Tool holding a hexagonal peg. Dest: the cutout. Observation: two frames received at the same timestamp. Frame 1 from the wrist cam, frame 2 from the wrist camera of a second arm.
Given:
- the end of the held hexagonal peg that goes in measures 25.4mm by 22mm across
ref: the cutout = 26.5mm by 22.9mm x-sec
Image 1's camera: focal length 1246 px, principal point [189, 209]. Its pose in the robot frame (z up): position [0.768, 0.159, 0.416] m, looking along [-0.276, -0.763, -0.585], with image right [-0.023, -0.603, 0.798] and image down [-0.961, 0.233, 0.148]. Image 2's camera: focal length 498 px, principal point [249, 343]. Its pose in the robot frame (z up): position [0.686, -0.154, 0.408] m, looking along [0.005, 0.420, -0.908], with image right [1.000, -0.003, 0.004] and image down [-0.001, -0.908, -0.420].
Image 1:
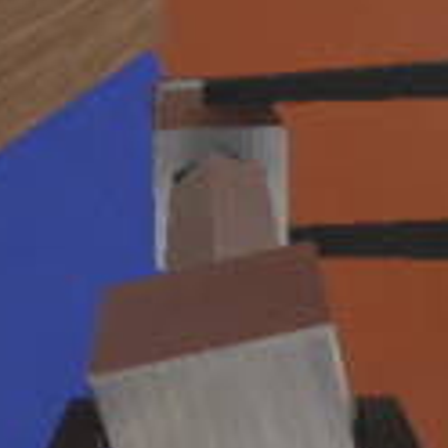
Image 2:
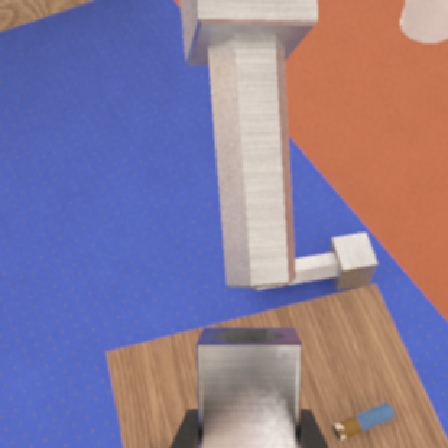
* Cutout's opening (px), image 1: [220, 200]
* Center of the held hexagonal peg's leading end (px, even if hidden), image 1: [223, 202]
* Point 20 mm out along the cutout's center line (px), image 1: [224, 224]
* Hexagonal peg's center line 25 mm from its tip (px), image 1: [225, 243]
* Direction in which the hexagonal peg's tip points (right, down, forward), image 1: [0.01, -0.34, 0.94]
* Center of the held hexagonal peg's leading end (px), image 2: [262, 284]
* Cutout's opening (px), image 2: [249, 335]
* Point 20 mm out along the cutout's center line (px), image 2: [249, 280]
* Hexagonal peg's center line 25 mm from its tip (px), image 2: [257, 211]
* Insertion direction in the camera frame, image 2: [0.00, 0.97, 0.23]
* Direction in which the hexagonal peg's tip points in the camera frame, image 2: [0.07, 0.98, 0.20]
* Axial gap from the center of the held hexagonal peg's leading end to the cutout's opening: 18.4 mm
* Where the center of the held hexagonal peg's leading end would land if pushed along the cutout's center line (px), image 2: [261, 335]
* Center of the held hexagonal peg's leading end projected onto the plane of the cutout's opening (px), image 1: [220, 182]
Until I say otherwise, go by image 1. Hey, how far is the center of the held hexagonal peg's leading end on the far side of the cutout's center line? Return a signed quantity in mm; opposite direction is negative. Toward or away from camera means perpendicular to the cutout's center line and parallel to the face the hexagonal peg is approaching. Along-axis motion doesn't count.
-4.5
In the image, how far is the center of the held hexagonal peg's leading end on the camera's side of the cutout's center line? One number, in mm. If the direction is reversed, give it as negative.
4.5
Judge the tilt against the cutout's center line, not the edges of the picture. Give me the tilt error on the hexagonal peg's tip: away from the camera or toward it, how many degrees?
Toward the camera, 3.9°
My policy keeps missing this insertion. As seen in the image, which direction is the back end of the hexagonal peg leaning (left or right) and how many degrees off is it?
Left, 1.9 degrees
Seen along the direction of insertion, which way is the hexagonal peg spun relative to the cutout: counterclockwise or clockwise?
It's spun counterclockwise.
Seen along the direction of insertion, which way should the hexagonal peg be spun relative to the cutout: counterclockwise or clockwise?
It should be spun clockwise.
